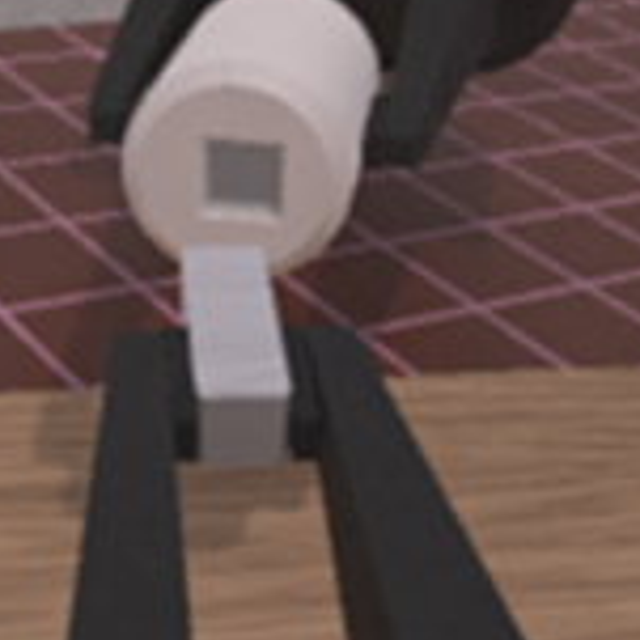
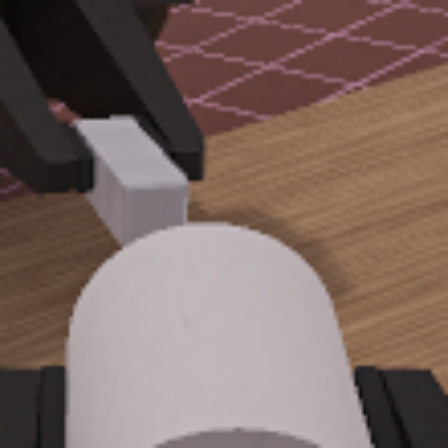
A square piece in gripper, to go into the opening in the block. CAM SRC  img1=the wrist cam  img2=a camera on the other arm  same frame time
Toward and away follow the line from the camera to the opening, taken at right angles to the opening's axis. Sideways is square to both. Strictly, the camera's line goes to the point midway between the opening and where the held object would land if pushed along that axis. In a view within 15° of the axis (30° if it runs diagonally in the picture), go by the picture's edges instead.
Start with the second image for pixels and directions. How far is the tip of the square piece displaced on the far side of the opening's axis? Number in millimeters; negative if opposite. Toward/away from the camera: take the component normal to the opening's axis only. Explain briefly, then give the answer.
The second image: tip at x=157, y=216, opening at x=190, y=335
The first image: tip at x=220, y=279, opening at x=241, y=180
Let g be the gap along the axis, d the offset away from the second image's camera, and s the offset to the right in the second image
s ≈ -2.3 mm
In the second image it looks 13.7 mm out along the axis: 0.49 g - 0.87 d - 0.01 s = 13.7
In the first image it looks 9.5 mm out along the axis: 0.38 g + 0.9 d + 0.22 s = 9.5
Solving: g = 27.2 mm, d = -0.4 mm
Answer: -0.4

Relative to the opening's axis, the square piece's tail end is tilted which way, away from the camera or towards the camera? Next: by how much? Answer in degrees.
Away, 3 degrees
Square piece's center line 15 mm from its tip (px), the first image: x=232, y=361
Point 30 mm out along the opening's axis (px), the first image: x=191, y=289
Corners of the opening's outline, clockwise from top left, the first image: x=204, y=140, x=282, y=146, x=278, y=219, x=202, y=212
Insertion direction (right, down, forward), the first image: [0.22, -0.42, 0.88]
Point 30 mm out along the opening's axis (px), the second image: x=176, y=206
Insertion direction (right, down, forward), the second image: [0.00, 0.51, -0.86]
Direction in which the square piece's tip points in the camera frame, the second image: [0.24, 0.43, -0.87]
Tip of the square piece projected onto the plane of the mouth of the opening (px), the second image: x=167, y=334
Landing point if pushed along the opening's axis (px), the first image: x=262, y=181

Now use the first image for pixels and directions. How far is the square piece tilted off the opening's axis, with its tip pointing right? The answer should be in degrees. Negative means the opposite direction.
-15

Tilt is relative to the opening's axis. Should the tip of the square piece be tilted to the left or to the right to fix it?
The tip should be tilted to the right.
